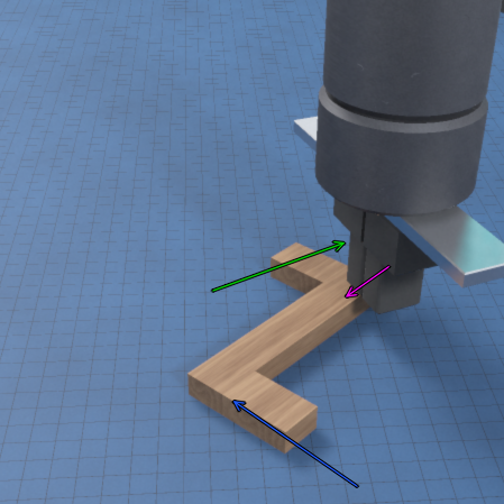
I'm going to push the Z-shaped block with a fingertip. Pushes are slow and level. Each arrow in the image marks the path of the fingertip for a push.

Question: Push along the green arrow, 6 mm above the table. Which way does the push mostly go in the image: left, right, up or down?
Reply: right

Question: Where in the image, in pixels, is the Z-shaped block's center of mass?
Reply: (291, 333)

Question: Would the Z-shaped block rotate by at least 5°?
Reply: Yes
